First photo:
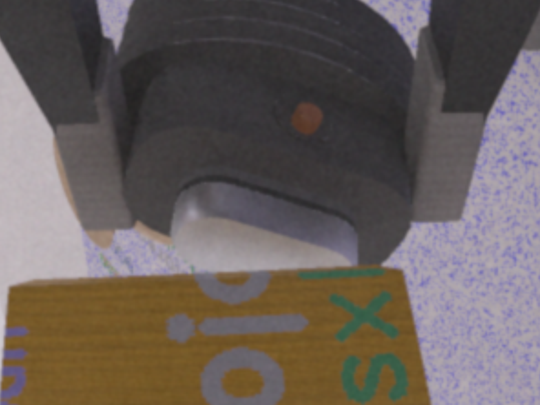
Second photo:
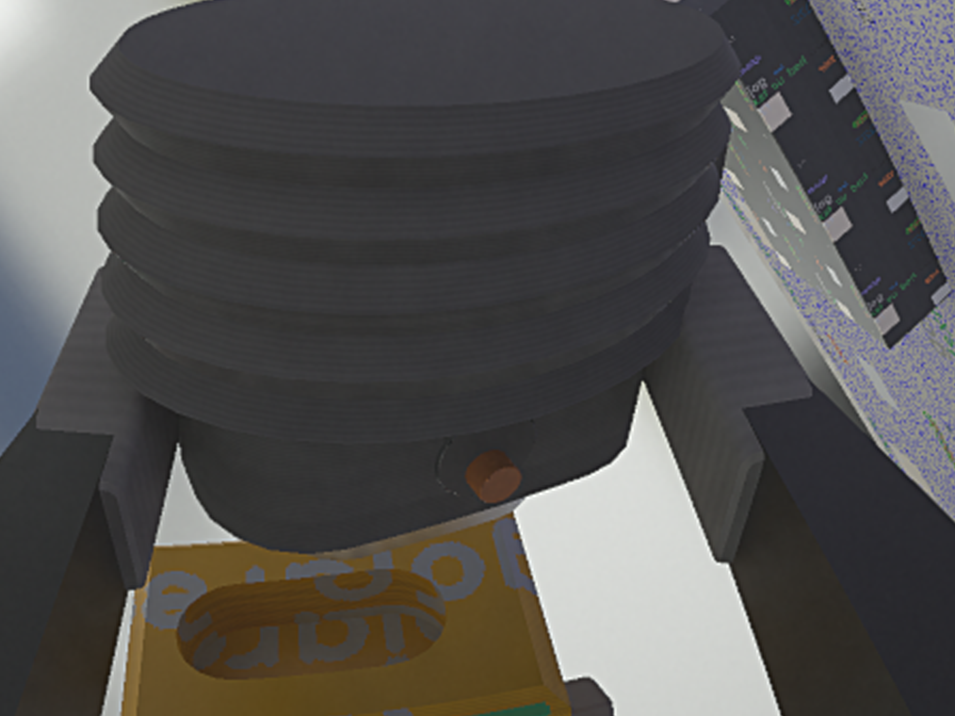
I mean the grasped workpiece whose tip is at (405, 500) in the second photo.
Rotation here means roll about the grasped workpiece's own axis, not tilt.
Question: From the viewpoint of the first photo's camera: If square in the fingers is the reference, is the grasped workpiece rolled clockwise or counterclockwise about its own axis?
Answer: Clockwise
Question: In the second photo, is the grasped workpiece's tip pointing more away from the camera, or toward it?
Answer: Away
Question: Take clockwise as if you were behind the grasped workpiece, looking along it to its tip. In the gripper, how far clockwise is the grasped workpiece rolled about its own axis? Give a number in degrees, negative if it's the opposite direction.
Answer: -23
